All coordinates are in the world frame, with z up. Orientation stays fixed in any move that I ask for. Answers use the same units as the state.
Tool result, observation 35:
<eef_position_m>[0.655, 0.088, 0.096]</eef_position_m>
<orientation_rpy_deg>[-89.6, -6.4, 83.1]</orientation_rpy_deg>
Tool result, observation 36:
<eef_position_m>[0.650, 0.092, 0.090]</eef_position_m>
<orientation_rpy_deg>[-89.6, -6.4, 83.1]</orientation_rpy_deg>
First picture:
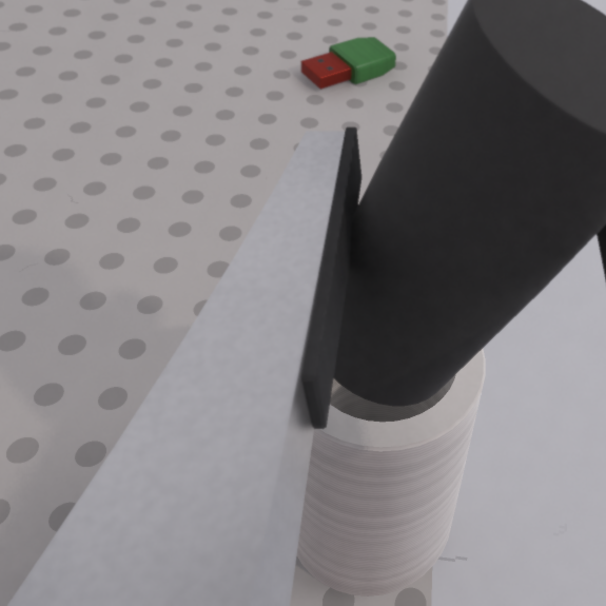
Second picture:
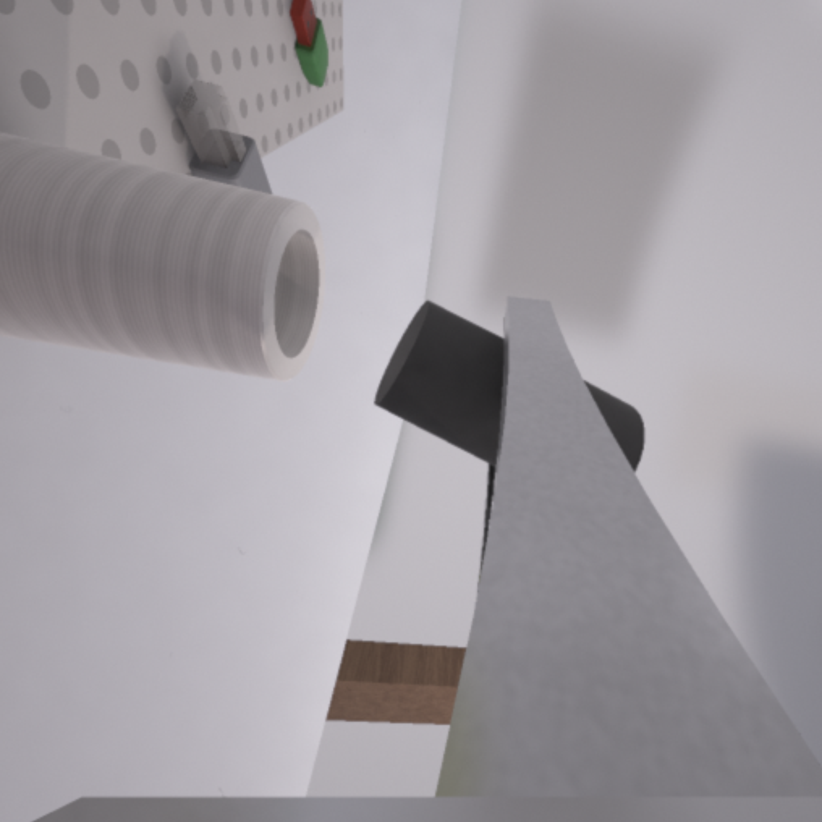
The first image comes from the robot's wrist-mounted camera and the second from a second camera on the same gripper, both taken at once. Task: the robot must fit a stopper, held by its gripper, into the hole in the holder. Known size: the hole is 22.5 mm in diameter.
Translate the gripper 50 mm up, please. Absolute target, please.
[0.650, 0.092, 0.140]
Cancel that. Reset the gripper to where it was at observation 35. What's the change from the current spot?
[0.005, -0.004, 0.006]
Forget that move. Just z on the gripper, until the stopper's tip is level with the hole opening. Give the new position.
[0.650, 0.092, 0.070]
